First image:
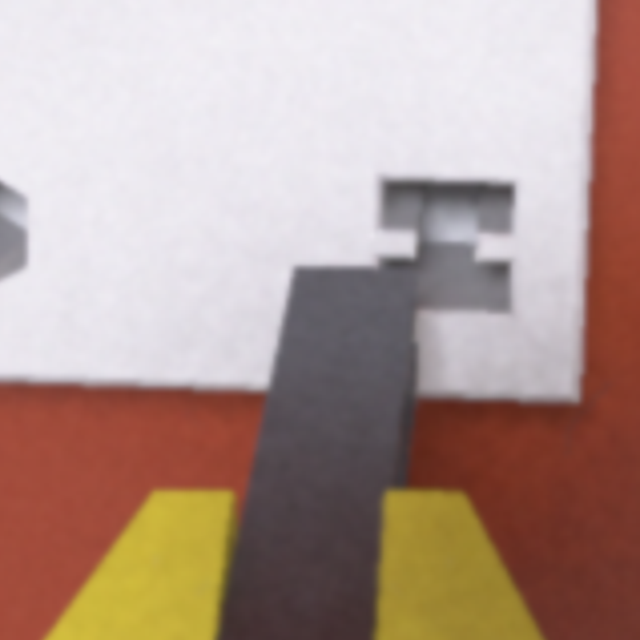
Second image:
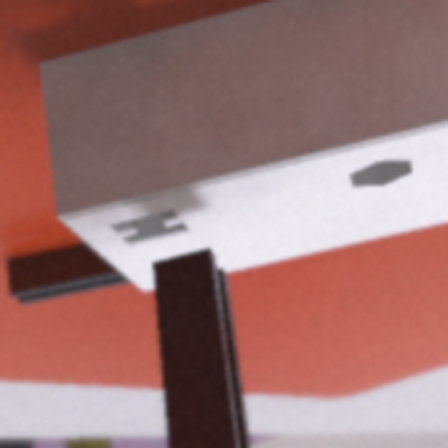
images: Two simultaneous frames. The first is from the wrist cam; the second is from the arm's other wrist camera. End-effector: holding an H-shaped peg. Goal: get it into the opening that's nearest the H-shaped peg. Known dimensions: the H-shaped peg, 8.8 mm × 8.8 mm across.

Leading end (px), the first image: (356,321)
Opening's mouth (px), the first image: (445,247)
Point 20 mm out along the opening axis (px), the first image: (436,312)
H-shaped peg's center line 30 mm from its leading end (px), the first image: (321,550)
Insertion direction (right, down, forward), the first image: [0.01, -0.17, 0.99]
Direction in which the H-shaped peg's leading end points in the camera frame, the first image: [0.02, -0.40, 0.92]
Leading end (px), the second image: (190,268)
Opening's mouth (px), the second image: (149,229)
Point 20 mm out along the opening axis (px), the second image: (168,354)
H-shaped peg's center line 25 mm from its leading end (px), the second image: (208,428)
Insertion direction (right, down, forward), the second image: [-0.16, -0.91, 0.37]
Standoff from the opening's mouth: 9.0 mm
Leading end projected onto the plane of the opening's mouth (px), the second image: (181,212)
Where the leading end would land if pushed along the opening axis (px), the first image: (364,291)
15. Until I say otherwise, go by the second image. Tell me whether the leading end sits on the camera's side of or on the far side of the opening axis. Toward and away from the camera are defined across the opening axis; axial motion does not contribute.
Camera's side
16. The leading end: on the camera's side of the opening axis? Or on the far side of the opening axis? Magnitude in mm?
Camera's side, 4.9 mm
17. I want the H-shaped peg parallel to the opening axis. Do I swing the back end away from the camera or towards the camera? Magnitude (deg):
Away, 13°
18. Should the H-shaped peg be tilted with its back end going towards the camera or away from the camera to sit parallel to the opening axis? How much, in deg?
Away, 13°
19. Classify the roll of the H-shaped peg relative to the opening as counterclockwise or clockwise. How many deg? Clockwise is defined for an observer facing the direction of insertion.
Counterclockwise, 2°
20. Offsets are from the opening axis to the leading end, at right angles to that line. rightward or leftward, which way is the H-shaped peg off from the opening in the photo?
rightward
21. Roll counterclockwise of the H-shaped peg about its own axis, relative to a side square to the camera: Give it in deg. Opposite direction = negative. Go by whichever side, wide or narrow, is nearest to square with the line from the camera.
+15
